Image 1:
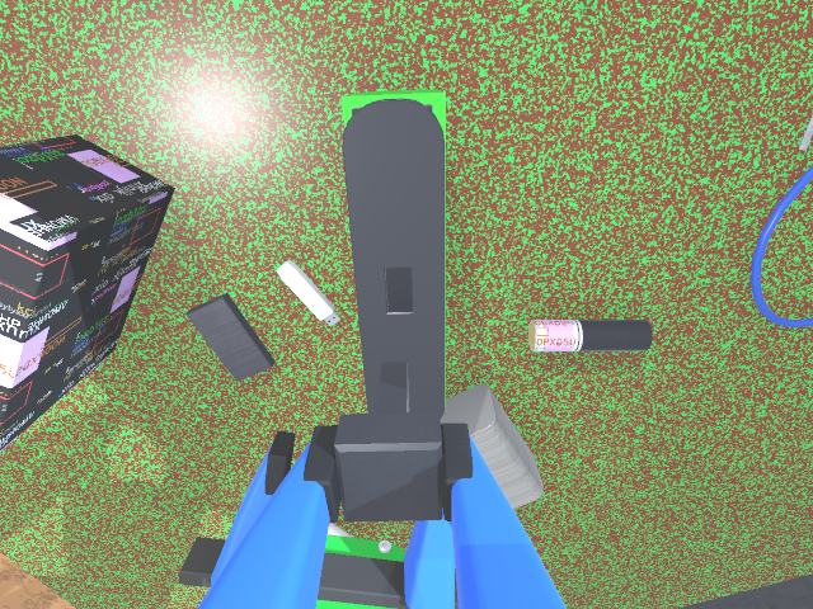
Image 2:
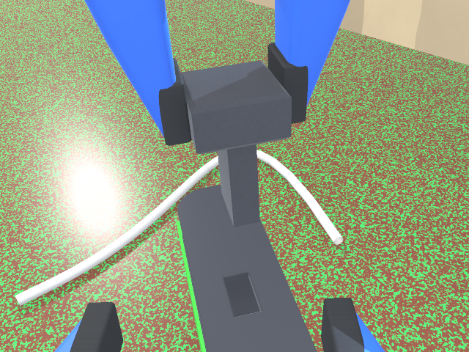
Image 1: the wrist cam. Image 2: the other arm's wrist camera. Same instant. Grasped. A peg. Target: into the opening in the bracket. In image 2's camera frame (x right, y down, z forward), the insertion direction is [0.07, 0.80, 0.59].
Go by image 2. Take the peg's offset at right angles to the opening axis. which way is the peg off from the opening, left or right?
right
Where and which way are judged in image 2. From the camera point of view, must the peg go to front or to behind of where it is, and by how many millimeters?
To behind, 8 mm
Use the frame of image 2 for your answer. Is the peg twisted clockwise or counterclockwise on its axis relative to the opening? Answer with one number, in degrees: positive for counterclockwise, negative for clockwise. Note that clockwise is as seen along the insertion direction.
0.0
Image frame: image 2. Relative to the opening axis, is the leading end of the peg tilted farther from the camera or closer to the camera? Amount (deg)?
1.5° closer
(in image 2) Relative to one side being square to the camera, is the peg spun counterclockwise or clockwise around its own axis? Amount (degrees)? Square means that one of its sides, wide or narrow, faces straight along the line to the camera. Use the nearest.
11.0° counterclockwise
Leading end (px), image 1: [395, 385]
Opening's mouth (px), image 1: [399, 291]
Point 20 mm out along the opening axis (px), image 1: [397, 317]
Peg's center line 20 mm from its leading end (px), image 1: [393, 436]
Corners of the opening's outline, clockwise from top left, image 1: [385, 268], [410, 268], [412, 312], [387, 313]
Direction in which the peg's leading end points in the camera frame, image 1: [0.01, -0.42, 0.91]
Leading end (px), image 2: [239, 206]
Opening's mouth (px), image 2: [241, 292]
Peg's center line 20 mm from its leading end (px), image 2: [234, 140]
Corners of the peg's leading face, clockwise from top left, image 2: [221, 192], [245, 188], [260, 221], [233, 227]
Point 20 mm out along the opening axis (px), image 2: [237, 249]
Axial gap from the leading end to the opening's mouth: 44 mm
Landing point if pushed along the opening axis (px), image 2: [248, 312]
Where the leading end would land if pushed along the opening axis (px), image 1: [400, 312]
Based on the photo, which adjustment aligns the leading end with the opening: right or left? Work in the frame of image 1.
Left
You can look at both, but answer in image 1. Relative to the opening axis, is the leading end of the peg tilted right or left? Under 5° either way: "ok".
ok
